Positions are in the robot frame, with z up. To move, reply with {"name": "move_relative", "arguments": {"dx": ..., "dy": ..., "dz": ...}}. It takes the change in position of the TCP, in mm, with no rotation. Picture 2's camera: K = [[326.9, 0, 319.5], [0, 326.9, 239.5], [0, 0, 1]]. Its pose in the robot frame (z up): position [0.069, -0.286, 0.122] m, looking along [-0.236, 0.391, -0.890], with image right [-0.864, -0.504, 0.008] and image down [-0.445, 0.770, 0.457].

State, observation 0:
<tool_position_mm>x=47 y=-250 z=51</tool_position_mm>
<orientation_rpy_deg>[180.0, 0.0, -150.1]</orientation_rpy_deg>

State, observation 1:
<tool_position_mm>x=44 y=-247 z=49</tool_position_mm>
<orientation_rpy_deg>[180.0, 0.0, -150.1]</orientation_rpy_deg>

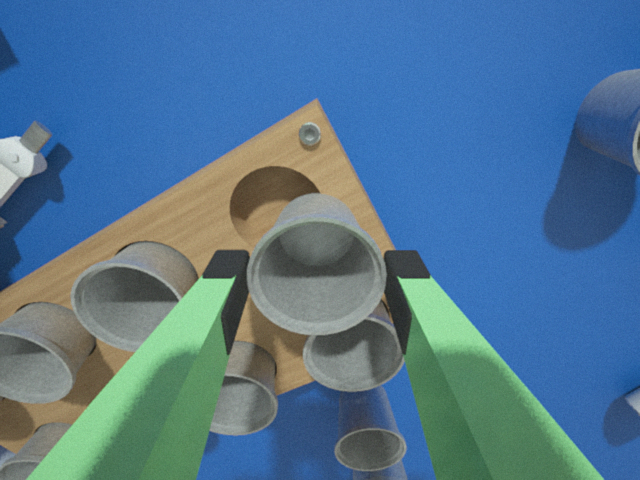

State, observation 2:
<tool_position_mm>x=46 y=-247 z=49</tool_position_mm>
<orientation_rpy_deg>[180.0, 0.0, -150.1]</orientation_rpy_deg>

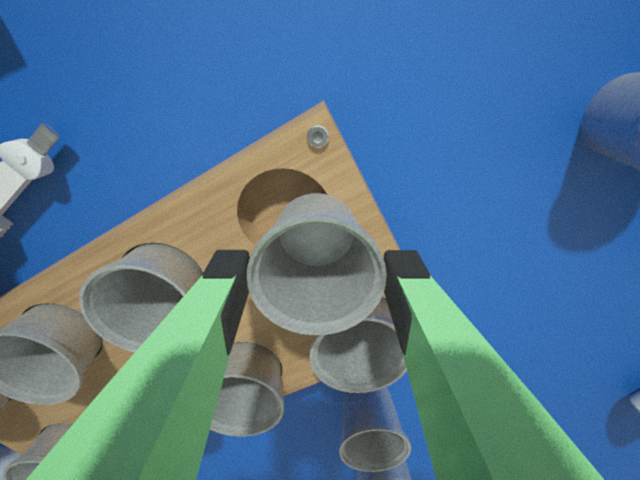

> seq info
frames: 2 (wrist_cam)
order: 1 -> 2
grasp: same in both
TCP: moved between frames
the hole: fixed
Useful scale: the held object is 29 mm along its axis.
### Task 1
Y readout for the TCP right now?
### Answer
-247 mm
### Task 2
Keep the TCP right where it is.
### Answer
{"name": "move_relative", "arguments": {"dx": 0, "dy": 0, "dz": 0}}
